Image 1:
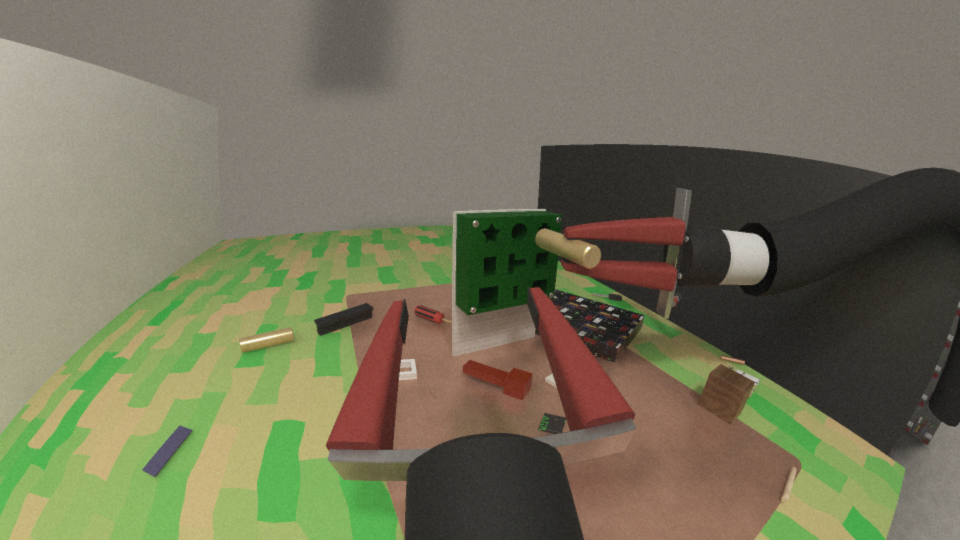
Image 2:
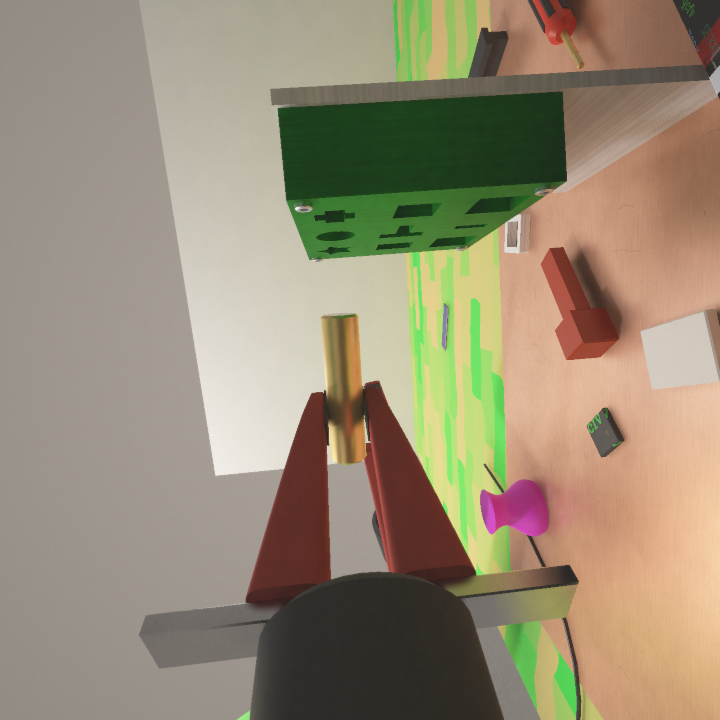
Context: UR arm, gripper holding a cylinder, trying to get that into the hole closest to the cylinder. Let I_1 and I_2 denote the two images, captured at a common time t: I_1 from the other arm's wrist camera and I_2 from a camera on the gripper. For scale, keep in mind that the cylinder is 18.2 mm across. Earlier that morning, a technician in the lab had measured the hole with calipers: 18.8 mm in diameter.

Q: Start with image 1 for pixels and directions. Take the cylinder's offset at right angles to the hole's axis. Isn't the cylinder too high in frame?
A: Yes

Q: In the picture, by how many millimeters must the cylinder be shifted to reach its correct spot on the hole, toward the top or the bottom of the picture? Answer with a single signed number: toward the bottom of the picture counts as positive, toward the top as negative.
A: +2.0 mm

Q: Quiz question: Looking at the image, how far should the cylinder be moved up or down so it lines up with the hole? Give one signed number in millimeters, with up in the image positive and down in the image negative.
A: -2.0 mm

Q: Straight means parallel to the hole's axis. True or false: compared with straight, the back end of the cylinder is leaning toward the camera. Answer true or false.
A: true
